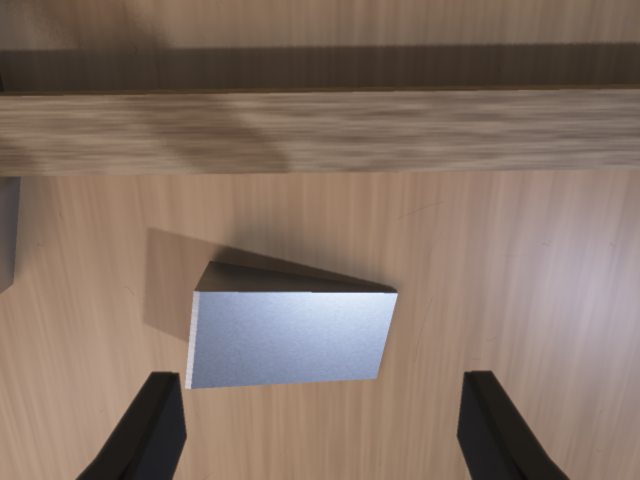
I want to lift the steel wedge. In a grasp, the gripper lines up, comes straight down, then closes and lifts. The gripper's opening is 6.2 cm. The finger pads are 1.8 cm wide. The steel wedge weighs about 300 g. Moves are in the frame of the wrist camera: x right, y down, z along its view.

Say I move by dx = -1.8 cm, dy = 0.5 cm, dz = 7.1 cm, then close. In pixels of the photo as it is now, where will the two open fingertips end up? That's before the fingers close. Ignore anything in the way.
(188, 354) and (357, 354)

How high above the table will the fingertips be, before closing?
1.3 cm

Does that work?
No.
